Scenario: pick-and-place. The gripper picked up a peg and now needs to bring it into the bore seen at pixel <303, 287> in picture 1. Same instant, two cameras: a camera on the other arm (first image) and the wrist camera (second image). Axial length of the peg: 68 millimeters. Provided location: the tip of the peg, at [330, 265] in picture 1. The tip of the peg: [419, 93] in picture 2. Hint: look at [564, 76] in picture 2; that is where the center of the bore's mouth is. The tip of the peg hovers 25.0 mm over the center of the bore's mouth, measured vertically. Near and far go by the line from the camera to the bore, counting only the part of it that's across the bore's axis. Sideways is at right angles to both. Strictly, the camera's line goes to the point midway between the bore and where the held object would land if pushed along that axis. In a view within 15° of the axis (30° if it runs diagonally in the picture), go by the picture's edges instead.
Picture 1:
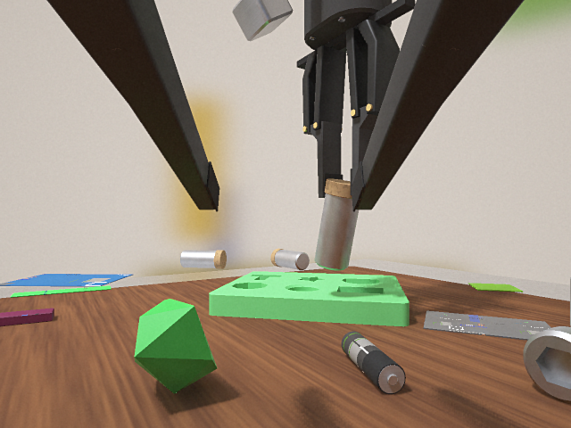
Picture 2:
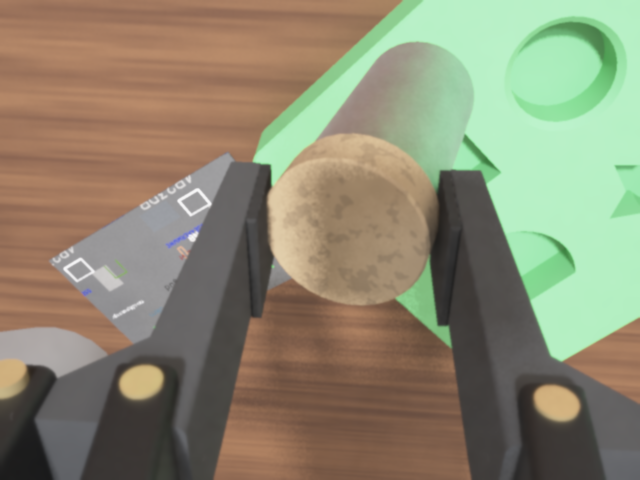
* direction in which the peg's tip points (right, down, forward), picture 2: [0.31, -0.53, 0.79]
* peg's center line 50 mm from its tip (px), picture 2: [368, 188]
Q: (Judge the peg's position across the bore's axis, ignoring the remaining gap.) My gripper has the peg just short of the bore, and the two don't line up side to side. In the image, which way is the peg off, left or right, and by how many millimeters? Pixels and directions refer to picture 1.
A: Right, 23 mm
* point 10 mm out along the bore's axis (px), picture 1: [303, 276]
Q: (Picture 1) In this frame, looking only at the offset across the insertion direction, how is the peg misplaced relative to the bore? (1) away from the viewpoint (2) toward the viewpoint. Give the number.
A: 2
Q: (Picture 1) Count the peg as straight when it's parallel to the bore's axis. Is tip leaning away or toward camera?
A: away
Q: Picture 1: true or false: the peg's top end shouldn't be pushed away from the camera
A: false
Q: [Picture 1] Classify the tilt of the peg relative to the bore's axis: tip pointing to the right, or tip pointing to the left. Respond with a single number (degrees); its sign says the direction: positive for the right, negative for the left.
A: -9
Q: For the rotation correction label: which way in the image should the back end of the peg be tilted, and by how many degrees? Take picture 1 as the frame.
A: Left, 9°
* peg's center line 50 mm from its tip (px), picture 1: [341, 204]
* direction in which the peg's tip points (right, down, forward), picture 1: [-0.15, 0.97, 0.19]
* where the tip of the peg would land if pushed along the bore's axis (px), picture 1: [330, 296]
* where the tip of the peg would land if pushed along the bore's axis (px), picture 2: [414, 60]
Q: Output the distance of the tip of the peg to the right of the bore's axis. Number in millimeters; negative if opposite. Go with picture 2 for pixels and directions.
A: -35
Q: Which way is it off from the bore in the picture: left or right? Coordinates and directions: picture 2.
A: Left
